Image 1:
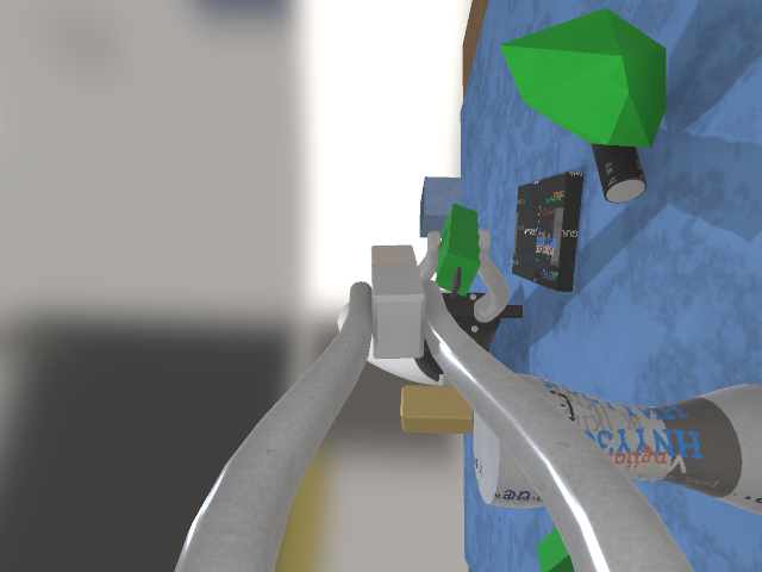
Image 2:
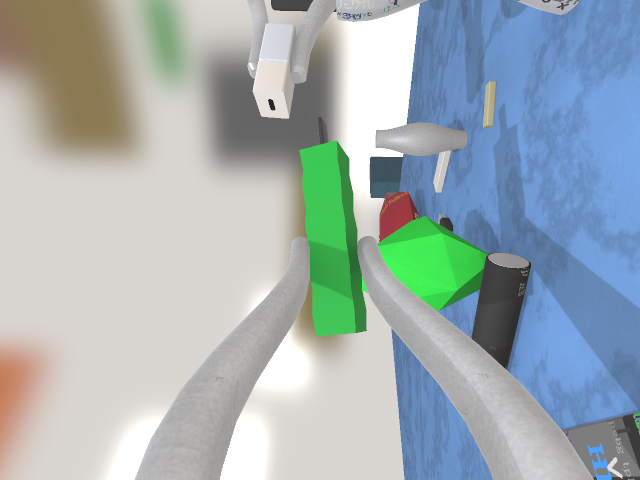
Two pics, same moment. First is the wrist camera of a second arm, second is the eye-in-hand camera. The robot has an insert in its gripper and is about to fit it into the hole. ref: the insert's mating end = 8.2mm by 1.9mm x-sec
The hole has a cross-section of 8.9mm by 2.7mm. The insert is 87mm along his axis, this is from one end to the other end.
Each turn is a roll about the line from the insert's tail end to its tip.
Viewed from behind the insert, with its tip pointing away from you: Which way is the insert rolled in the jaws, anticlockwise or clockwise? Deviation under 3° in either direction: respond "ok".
Anticlockwise
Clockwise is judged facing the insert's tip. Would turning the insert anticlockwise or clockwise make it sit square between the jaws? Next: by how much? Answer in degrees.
Anticlockwise, 21°
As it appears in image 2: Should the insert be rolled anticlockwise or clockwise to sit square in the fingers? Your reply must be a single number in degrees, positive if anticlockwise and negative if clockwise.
-21
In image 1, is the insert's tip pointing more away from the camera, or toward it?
Toward
